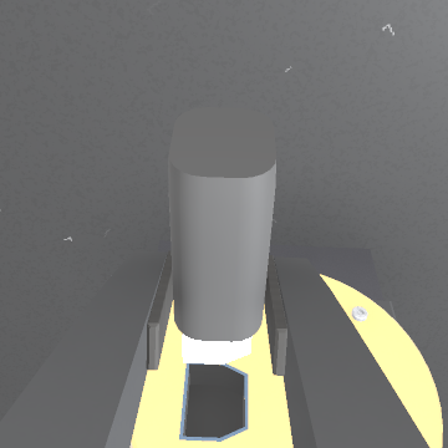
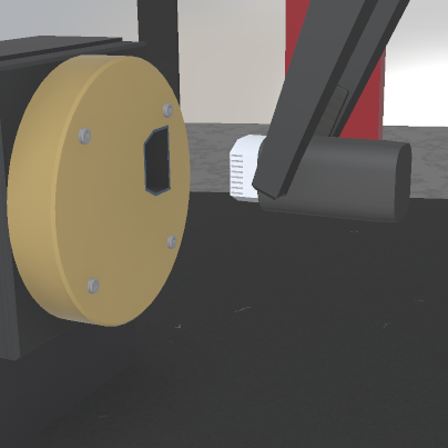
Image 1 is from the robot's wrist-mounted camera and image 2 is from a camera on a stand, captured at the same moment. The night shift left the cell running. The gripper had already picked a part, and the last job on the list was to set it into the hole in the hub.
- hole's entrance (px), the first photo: [215, 399]
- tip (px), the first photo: [218, 327]
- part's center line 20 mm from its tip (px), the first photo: [220, 260]
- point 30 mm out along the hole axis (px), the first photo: [218, 317]
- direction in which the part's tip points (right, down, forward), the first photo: [-0.03, 0.83, 0.56]
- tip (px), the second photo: [239, 169]
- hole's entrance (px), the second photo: [157, 162]
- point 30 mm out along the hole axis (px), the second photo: [249, 170]
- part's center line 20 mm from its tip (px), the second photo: [305, 174]
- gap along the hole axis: 26.8 mm
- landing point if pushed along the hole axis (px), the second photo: [157, 162]
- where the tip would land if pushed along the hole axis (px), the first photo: [215, 399]
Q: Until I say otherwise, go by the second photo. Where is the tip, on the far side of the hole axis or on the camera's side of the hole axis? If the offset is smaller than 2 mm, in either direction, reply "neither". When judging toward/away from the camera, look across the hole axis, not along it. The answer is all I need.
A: neither
